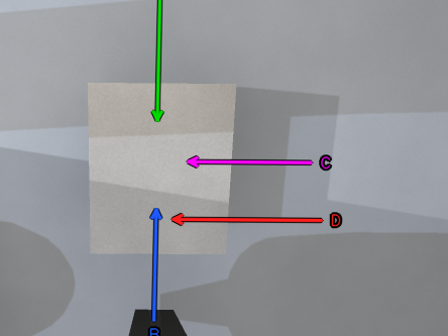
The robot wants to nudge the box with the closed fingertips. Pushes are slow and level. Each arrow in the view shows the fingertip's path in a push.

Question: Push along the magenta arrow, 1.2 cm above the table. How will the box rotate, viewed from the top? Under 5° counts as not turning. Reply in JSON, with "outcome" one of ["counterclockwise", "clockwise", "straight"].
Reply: {"outcome": "straight"}
